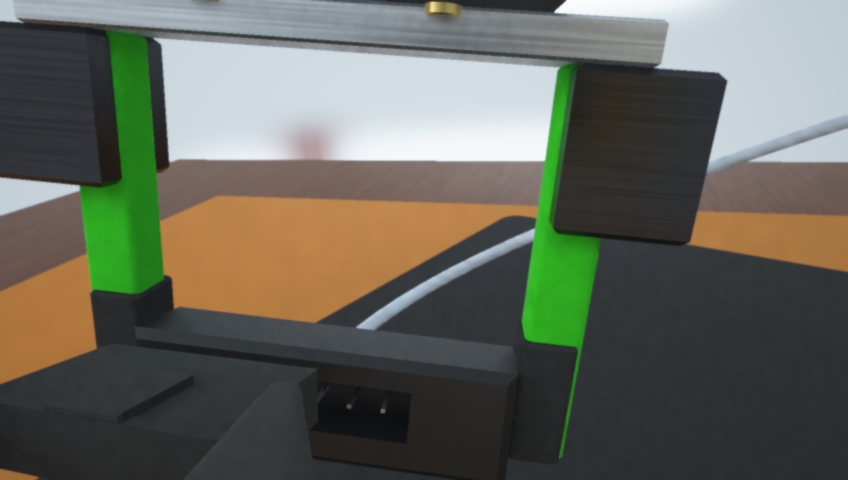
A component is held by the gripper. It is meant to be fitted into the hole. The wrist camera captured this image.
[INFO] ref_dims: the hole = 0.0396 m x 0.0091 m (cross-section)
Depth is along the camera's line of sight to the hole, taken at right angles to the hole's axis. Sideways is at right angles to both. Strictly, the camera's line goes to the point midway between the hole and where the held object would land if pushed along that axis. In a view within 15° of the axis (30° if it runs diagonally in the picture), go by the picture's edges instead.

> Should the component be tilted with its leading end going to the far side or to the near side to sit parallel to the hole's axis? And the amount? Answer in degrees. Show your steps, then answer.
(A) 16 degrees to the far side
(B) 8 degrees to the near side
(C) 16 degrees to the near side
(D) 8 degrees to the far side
If it were straight, the component would be seen about 35° from end-on
It's seen about 43° from end-on
Its back end leans 43 - 35 = 8° to the far side, so its leading end points to the near side
So: D

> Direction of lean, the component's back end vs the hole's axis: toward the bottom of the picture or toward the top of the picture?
Up

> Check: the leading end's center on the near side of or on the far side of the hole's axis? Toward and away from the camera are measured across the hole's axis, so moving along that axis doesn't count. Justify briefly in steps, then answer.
Leading end at (210, 379), hole at (296, 403)
Gap along the axis ≈ 5.0 mm
Pushed straight in, it lands at (225, 368)
Its miss has a component of 26.8 px to the far side
Scale that way ≈ 5.32 px/mm
Offset = 26.8 / 5.32 = 5.0 mm
So: Far side

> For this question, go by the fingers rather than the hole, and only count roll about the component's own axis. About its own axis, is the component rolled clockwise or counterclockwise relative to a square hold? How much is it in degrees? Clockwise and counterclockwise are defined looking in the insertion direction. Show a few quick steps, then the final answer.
Across its leading end, its midline runs from (209, 354) to (211, 404)
Square in the fingers, that would run from (209, 354) to (211, 404)
So it's rolled about 0°
So: 0 degrees

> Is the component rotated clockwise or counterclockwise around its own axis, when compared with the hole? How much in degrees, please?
4 degrees counterclockwise

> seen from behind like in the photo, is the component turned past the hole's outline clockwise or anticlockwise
anticlockwise

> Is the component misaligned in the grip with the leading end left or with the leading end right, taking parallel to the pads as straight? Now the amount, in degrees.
9 degrees right

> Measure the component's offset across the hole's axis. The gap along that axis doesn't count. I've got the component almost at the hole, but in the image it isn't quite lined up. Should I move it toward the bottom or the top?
bottom

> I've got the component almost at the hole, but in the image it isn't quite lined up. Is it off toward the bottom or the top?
top
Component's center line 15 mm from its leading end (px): (138, 420)
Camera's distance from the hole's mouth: 9.6 cm
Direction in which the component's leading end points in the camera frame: [0.26, -0.12, 0.96]
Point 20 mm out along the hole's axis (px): (244, 466)
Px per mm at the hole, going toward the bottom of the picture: 5.8
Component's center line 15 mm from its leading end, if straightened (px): (154, 421)
